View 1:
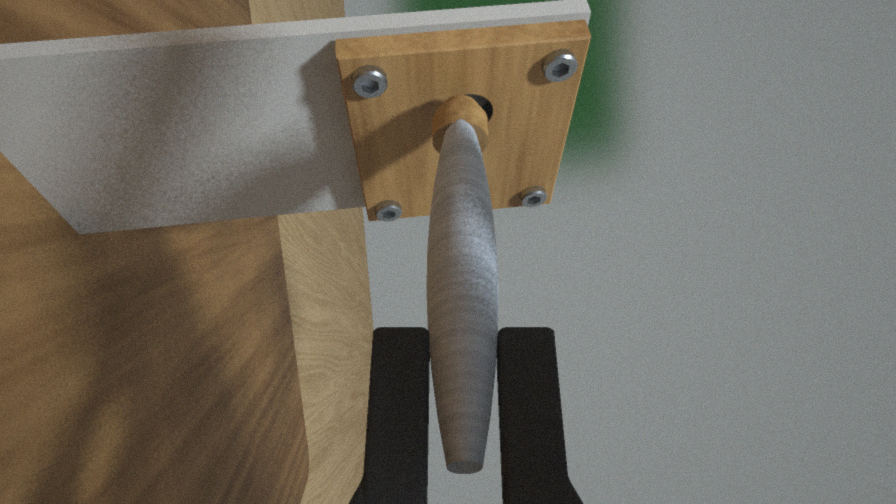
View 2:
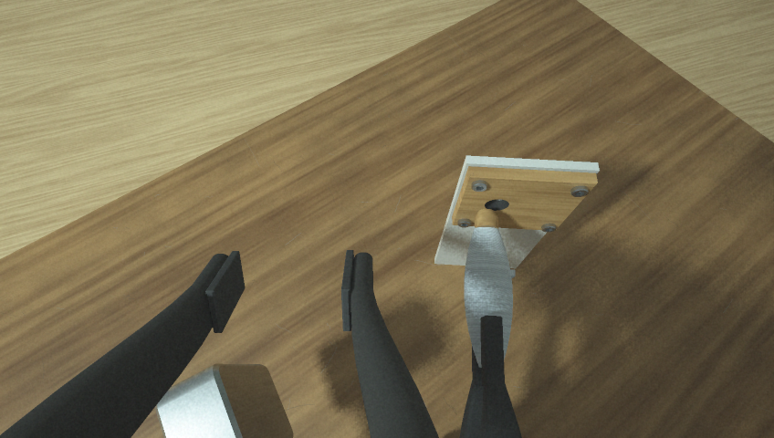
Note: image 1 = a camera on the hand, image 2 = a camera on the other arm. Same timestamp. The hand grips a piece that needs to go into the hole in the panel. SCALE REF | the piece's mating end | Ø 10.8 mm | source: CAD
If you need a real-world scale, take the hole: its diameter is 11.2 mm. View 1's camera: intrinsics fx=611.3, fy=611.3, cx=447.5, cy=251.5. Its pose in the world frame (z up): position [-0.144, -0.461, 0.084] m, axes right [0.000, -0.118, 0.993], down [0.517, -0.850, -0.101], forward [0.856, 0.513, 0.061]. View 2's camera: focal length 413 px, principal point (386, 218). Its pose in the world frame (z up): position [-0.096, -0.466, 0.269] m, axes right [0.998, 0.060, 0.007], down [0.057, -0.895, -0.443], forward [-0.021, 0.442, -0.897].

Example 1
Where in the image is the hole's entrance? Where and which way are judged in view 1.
(466, 113)
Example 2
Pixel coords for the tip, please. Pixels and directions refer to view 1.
(459, 107)
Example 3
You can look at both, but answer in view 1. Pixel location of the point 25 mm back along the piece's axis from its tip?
(461, 210)
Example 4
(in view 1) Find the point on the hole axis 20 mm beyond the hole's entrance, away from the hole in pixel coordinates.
(480, 190)
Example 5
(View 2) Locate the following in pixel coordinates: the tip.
(486, 211)
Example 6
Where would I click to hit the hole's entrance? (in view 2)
(496, 205)
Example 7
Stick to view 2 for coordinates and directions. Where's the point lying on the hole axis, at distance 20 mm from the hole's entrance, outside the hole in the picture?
(499, 244)
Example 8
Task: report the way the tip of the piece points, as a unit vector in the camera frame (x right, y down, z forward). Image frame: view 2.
[0.05, -0.94, 0.33]
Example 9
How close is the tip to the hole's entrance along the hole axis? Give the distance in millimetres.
2.8 mm
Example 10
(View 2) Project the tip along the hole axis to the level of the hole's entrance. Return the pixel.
(485, 206)
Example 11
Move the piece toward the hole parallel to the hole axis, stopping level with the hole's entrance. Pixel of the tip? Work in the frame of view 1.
(458, 98)
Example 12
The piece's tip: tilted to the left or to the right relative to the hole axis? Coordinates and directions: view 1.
Right
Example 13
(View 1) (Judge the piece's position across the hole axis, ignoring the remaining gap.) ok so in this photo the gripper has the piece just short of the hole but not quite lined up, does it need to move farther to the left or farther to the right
farther to the right
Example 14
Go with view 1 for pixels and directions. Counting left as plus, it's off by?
1.2 mm
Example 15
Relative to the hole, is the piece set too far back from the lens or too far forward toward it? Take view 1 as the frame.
Too far forward toward the lens, 5.0 mm.
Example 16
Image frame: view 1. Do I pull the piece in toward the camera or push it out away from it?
Push it out away from the camera, 5.0 mm.
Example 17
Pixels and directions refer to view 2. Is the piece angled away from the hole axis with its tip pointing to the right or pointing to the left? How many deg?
Right, 1°
